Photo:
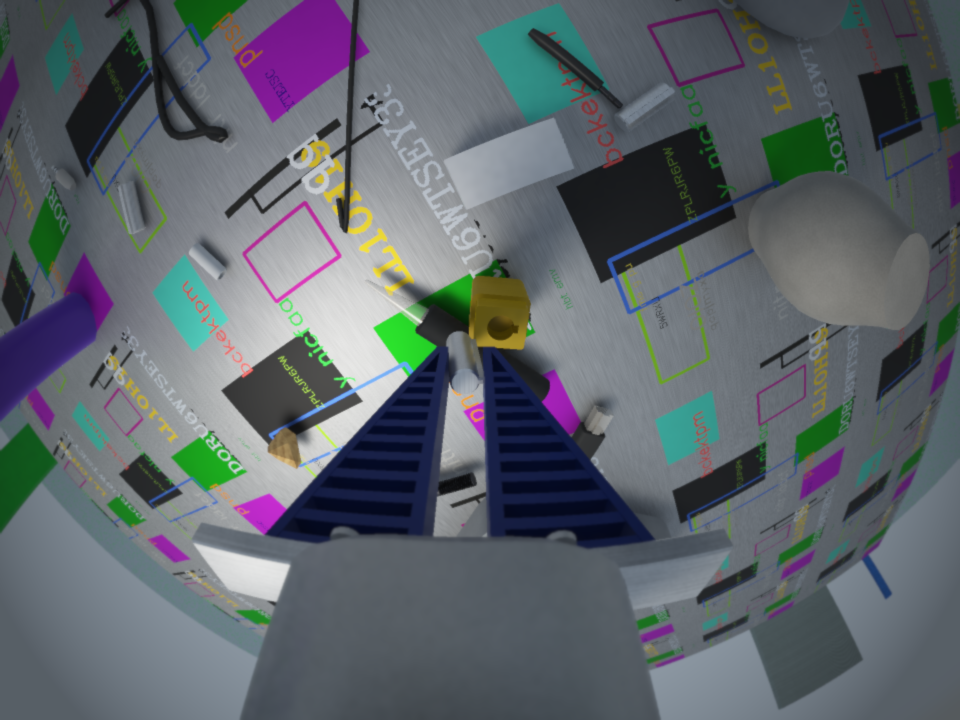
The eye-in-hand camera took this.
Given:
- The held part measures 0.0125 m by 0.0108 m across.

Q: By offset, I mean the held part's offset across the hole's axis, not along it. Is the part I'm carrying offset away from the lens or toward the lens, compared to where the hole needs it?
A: It's offset away from the lens.
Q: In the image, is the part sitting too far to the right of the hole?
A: No
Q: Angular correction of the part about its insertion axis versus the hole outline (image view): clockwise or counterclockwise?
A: clockwise
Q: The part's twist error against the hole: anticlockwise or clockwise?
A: The twist error is anticlockwise.
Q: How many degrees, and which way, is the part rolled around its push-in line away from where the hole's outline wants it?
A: 5° counterclockwise.
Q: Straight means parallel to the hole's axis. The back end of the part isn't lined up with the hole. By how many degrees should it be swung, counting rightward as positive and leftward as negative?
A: -6°
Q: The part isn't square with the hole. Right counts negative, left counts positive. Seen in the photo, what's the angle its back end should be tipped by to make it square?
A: 6°
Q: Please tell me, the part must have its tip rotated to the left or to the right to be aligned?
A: To the right.
